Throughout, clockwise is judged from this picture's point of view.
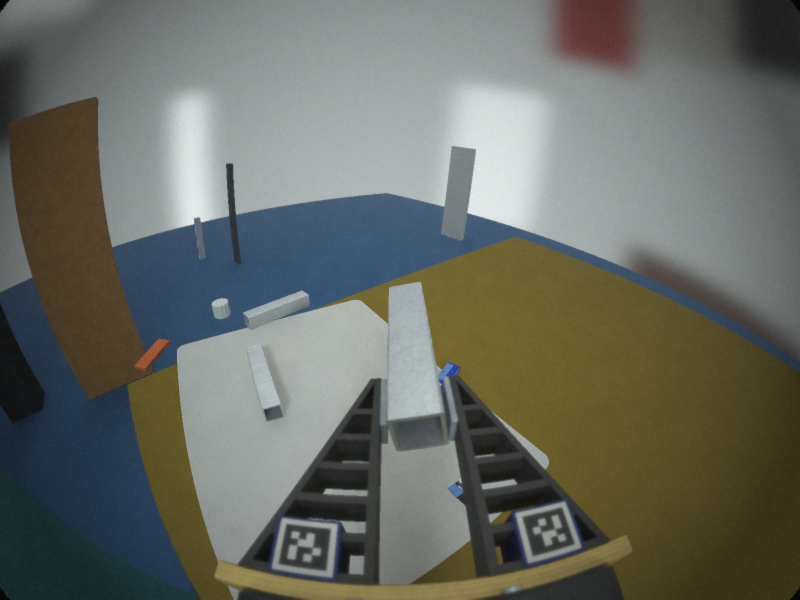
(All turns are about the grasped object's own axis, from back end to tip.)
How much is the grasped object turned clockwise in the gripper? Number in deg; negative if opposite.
-10
